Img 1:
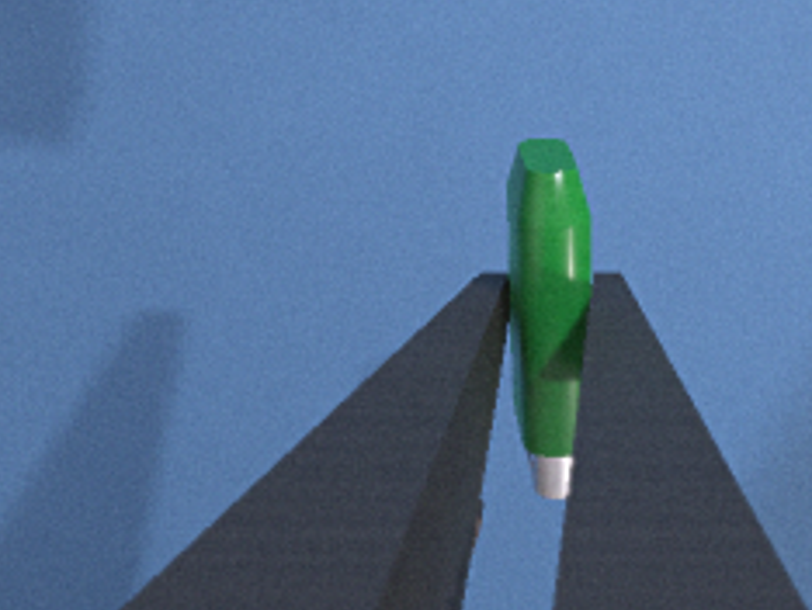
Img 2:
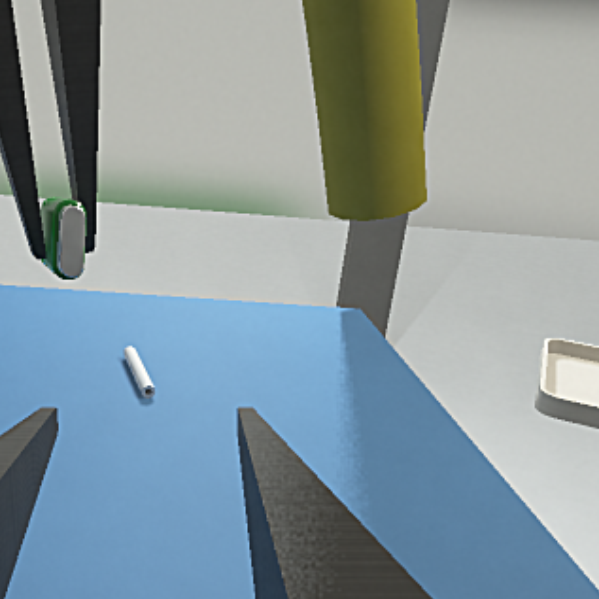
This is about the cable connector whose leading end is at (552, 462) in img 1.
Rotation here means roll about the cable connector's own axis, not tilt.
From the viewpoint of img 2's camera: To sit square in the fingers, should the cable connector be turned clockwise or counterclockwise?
counterclockwise
